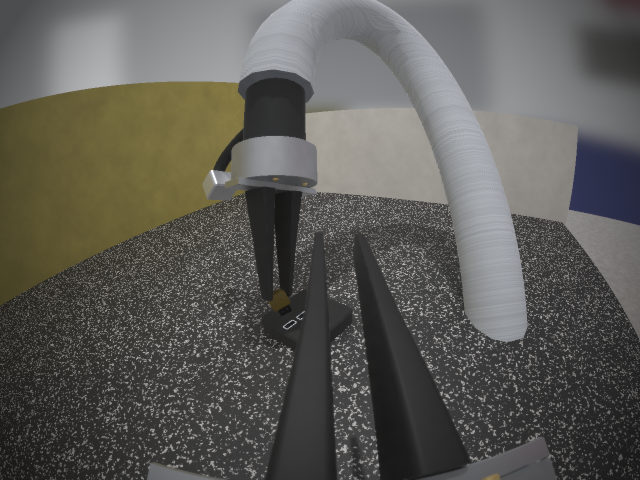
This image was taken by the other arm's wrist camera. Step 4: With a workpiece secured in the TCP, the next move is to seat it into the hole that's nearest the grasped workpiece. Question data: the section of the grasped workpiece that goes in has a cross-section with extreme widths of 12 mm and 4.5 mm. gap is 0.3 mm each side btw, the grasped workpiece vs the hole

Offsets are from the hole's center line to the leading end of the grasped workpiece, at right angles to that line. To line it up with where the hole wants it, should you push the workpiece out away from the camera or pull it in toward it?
Pull in
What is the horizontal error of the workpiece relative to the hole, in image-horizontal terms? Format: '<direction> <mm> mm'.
left 1.6 mm
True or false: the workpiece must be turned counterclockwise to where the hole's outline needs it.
True
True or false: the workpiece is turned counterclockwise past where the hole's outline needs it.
False
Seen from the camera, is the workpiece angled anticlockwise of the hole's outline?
No
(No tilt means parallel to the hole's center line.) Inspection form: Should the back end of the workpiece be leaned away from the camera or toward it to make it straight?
The back end should be leaned 14.1° away from the camera.
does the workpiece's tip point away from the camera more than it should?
yes
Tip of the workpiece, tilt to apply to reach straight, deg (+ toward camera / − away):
14.1°
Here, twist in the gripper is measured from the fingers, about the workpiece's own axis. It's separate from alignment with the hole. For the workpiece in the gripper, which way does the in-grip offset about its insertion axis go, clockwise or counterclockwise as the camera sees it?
clockwise
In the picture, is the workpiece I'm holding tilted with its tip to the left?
No
